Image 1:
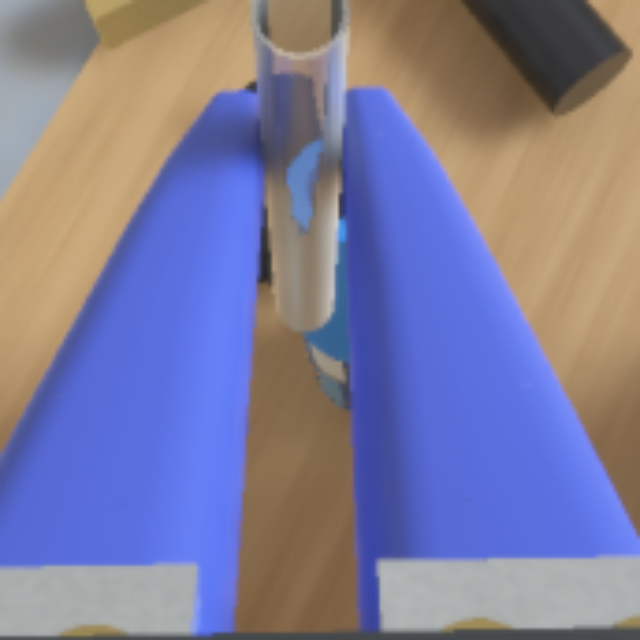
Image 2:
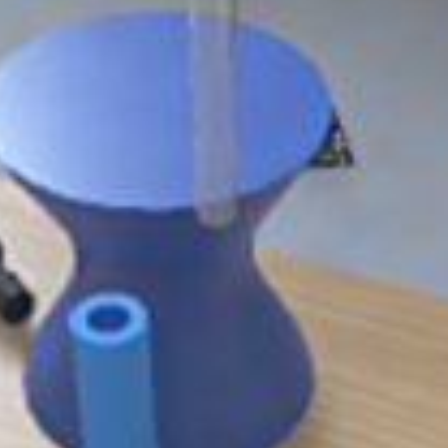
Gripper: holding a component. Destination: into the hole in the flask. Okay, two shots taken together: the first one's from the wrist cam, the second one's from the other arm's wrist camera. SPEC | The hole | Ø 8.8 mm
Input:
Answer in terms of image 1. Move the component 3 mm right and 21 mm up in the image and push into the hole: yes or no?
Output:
No. Tilt the component's top 3° left, pivoting on its tip. Then make that move, and push it straight in.
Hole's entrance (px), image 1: [336, 187]
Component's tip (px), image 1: [304, 301]
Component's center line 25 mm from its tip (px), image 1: [303, 248]
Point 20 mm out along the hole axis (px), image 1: [329, 143]
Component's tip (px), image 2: [216, 214]
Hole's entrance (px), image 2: [108, 318]
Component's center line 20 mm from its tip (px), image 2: [214, 114]
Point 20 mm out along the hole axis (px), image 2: [100, 235]
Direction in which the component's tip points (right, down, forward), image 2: [-0.01, 0.71, 0.70]
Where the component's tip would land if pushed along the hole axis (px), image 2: [218, 320]
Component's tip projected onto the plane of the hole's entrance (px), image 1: [316, 343]

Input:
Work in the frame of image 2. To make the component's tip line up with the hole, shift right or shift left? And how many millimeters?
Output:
21 mm left

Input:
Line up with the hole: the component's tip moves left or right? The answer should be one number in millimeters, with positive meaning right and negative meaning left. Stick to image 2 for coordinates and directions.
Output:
-21

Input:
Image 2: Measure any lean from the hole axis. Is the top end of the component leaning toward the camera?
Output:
No

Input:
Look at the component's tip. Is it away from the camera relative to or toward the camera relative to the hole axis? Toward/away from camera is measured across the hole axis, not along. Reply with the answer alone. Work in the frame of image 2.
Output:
Toward

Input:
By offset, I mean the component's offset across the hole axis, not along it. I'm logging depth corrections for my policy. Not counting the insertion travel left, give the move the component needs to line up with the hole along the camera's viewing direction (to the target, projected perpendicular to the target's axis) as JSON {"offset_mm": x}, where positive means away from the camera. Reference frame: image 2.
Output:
{"offset_mm": 2}
